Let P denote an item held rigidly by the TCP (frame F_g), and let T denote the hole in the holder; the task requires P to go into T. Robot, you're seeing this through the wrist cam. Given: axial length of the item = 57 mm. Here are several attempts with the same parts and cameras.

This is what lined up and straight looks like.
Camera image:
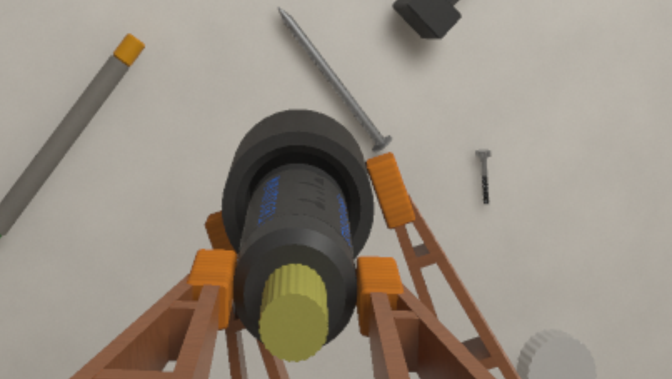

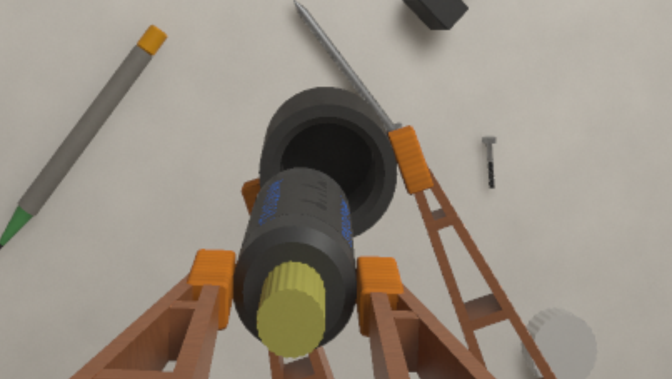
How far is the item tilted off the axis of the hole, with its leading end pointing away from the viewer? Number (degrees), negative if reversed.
2

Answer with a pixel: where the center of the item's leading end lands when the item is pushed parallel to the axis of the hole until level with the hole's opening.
[302, 185]

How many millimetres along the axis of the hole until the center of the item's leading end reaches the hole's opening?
21.8 mm

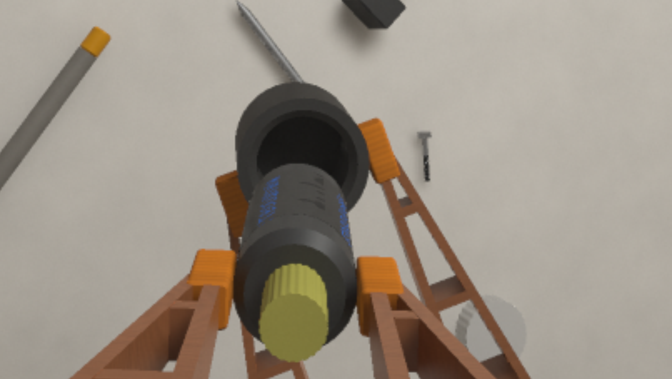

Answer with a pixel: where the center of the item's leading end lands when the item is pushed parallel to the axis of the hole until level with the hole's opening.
[287, 173]

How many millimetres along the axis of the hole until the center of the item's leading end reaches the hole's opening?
29.2 mm

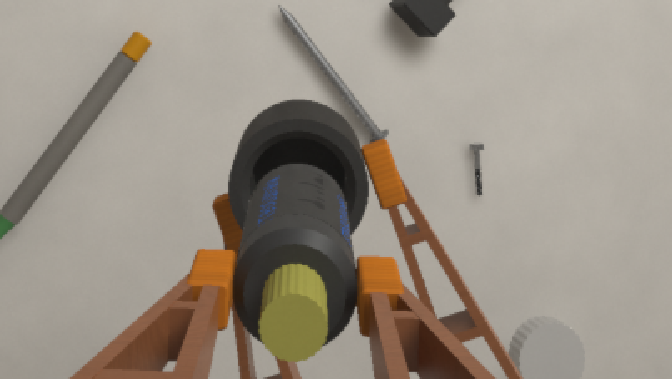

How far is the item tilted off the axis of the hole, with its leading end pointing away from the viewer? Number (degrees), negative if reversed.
0

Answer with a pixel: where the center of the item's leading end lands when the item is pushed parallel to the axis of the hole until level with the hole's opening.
[298, 185]

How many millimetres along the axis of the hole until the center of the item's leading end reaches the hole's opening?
18.5 mm

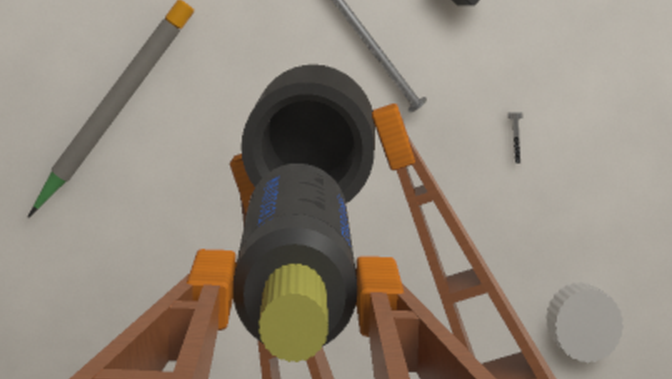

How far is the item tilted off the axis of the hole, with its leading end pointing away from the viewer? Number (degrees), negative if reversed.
3

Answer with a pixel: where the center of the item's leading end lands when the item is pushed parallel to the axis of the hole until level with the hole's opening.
[307, 168]

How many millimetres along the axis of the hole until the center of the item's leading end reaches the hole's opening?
29.0 mm

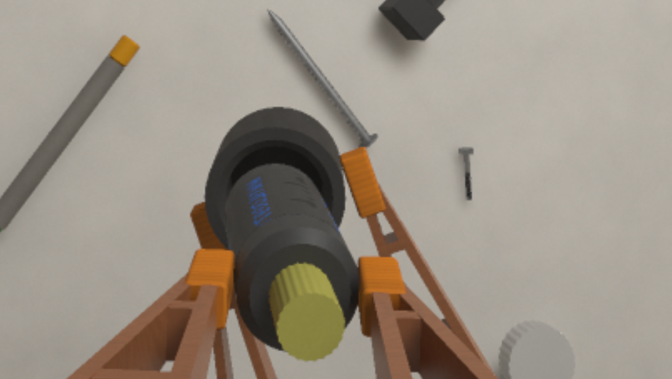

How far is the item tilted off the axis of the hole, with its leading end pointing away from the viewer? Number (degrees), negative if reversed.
1

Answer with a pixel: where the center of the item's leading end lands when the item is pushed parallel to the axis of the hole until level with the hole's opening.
[275, 186]

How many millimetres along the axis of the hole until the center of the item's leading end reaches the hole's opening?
17.4 mm

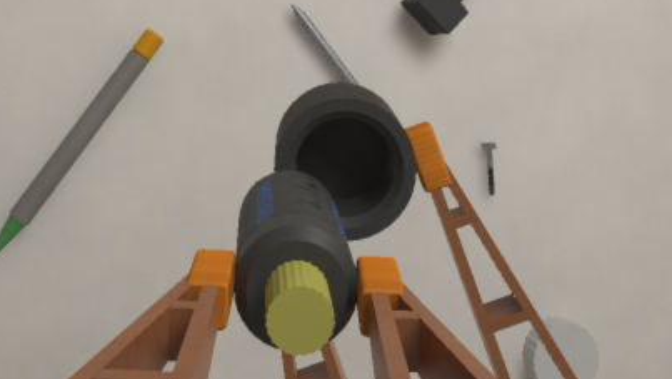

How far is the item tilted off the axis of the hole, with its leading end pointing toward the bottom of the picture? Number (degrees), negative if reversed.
2

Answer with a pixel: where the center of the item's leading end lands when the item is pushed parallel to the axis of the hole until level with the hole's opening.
[287, 197]

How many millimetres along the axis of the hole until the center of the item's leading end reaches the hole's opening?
Can't tell exactly from nearly end-on: about 0 to 18 mm. A look from the side would settle it.

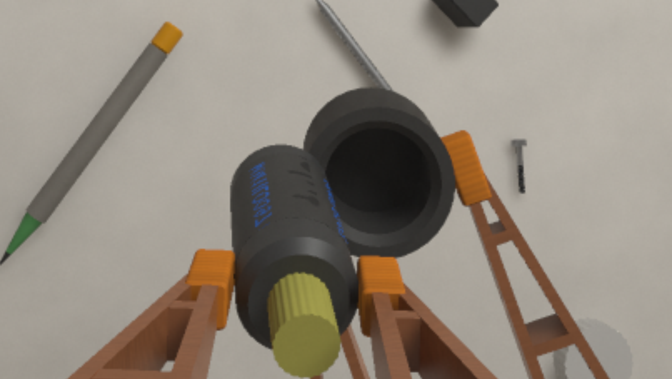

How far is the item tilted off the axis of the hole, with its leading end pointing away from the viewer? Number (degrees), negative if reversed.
-8

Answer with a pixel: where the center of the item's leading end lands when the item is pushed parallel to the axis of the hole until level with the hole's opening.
[278, 185]

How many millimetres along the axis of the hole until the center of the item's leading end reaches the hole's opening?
1.8 mm
